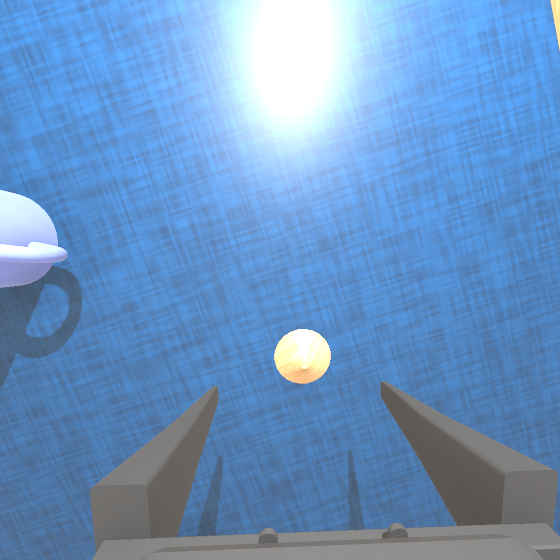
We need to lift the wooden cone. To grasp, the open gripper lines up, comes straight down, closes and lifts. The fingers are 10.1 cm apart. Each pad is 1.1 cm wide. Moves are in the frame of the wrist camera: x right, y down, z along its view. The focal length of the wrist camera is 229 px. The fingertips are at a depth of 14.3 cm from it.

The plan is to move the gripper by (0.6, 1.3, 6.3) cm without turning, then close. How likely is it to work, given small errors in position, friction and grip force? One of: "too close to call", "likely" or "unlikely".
unlikely

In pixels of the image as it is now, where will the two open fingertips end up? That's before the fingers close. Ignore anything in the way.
(244, 372) and (357, 369)

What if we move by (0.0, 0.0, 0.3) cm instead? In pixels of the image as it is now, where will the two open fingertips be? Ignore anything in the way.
(219, 390) and (378, 386)

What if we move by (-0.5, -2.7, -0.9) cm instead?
(205, 353) and (379, 349)
